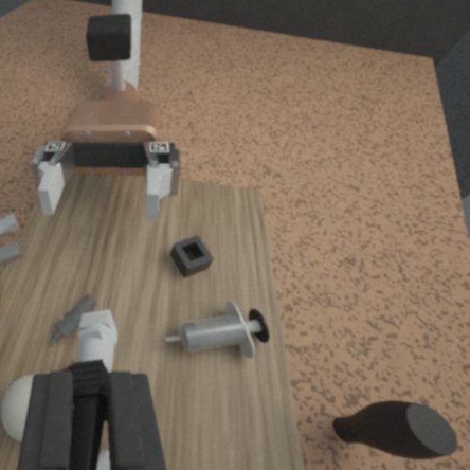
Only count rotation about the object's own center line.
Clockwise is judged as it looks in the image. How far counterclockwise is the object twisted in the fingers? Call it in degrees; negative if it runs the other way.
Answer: 17

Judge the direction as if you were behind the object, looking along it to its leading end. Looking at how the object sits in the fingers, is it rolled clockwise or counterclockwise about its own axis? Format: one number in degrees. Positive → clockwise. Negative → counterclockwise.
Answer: -17

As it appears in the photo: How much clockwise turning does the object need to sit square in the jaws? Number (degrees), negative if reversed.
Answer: 17
